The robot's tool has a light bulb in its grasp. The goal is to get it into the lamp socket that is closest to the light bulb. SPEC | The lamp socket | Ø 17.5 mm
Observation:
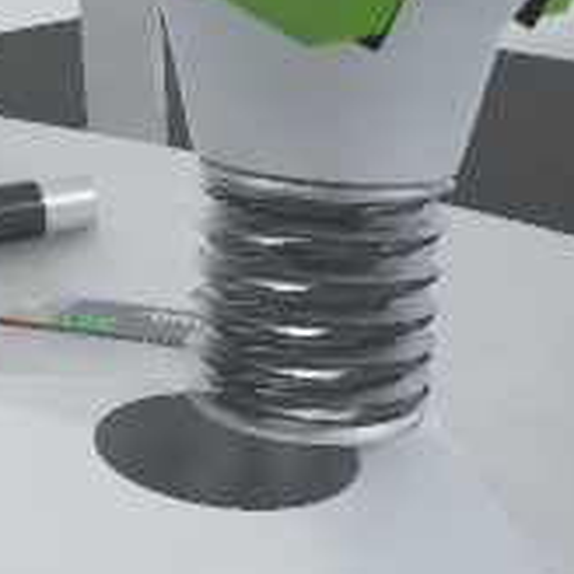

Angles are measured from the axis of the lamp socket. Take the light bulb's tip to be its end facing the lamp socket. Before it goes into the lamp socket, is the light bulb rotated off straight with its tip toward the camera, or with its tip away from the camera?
It's rotated with its tip toward the camera.

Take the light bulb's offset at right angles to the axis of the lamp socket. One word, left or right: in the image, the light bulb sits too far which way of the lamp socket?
right

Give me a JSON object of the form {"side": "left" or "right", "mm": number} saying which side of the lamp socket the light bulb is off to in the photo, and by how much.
{"side": "right", "mm": 4.8}

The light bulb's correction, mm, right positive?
-4.8 mm

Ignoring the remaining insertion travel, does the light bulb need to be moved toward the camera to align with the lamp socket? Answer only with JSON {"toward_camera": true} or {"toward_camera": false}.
{"toward_camera": true}

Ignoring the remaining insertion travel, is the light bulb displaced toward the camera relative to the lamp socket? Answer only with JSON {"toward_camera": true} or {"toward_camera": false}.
{"toward_camera": false}

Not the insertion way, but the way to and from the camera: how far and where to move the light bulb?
5.0 mm closer to the camera

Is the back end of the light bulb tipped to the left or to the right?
left
